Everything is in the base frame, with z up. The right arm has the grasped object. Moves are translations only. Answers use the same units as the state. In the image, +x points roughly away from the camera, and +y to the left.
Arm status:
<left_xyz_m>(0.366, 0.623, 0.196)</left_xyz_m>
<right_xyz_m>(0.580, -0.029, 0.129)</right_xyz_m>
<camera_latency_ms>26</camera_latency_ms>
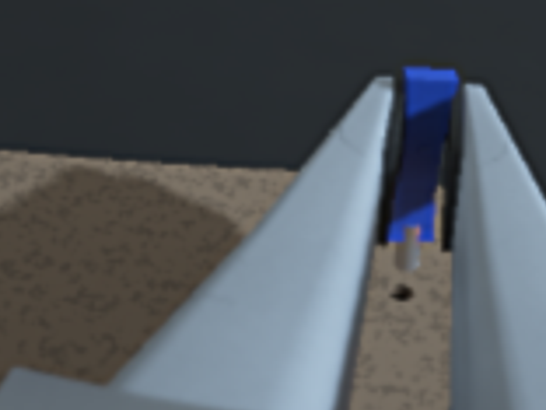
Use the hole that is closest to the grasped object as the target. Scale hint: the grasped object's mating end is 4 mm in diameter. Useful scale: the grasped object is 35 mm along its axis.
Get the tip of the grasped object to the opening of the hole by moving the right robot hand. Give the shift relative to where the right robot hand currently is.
(0.004, 0.000, -0.009)
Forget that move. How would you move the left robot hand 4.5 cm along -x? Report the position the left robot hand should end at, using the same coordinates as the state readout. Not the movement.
(0.321, 0.623, 0.196)
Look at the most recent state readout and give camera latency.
26 ms
